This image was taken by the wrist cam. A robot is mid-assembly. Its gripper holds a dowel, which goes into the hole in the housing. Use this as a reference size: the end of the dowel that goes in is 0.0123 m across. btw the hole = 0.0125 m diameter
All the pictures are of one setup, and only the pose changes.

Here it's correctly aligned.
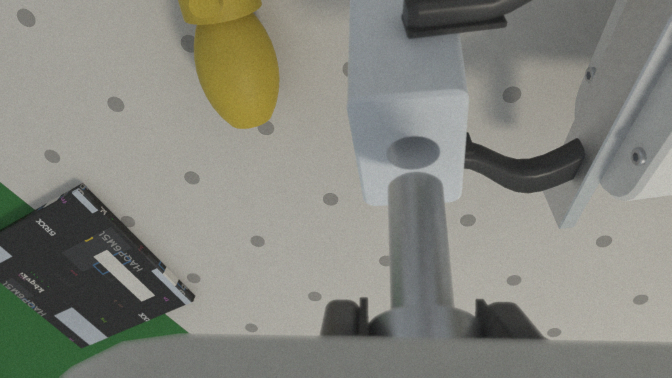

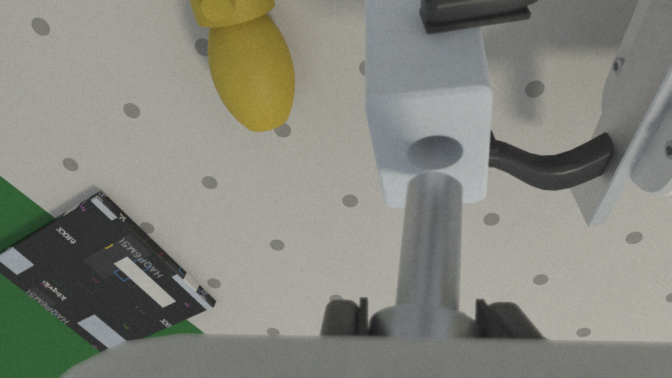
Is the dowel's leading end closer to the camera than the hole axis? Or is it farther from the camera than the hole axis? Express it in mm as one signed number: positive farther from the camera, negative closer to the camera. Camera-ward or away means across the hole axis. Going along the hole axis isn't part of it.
3.3
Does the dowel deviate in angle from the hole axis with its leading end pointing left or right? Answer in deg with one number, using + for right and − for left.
6.9
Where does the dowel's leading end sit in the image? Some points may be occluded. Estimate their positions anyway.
(434, 187)
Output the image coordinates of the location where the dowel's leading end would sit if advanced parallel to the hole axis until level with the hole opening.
(432, 162)
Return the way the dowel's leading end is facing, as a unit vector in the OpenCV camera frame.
[0.15, -0.82, 0.55]

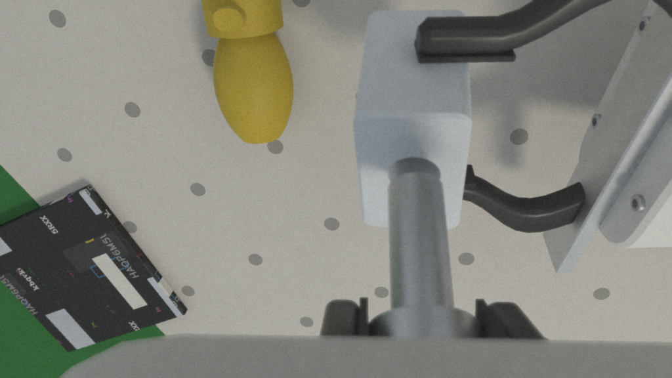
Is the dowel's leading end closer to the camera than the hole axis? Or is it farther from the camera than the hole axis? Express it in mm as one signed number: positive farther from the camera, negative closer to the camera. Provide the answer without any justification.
-4.3
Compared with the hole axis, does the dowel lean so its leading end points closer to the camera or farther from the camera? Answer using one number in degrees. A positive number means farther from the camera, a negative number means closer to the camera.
-4.7
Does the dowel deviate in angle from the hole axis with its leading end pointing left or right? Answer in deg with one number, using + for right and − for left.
-4.6
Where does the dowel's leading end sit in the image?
(415, 186)
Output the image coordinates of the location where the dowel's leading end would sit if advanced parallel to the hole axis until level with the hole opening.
(416, 163)
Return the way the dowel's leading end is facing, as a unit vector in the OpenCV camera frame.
[0.03, -0.82, 0.57]

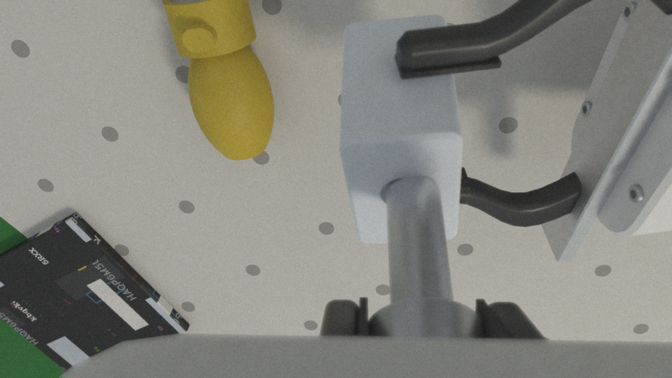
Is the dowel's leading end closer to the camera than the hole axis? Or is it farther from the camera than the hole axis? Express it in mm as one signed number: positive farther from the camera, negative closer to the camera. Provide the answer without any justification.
-1.0
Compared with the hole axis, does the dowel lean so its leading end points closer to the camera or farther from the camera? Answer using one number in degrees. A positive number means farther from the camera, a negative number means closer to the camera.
3.5
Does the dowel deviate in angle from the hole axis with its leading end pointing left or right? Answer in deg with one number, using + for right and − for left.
-0.7
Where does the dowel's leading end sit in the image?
(413, 192)
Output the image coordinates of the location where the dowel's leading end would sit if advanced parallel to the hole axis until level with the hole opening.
(412, 190)
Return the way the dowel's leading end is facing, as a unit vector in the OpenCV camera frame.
[0.03, -0.77, 0.64]

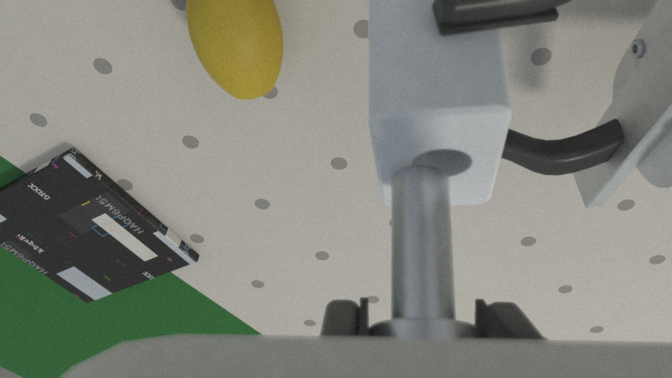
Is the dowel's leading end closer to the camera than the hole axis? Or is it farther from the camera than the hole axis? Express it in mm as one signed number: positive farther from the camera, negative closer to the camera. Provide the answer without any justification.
5.2
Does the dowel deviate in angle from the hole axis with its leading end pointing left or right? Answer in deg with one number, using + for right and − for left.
1.0
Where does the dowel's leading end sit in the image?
(419, 177)
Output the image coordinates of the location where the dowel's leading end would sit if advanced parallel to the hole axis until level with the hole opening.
(419, 176)
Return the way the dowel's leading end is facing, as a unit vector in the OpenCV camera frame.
[0.04, -0.90, 0.43]

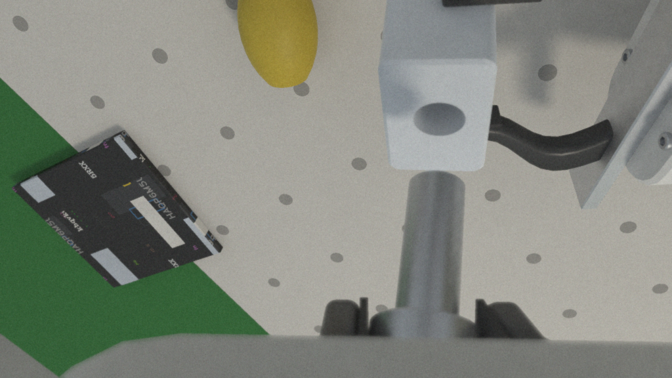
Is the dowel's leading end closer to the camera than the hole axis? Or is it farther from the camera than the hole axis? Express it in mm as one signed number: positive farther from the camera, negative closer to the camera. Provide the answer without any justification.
-1.7
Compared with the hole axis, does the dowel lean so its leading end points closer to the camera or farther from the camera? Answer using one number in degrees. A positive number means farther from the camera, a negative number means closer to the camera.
-0.3
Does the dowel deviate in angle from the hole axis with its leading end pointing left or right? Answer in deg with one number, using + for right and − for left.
1.8
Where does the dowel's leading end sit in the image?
(436, 184)
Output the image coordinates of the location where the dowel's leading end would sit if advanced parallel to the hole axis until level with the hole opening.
(439, 115)
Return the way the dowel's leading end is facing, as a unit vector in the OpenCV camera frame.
[0.16, -0.84, 0.51]
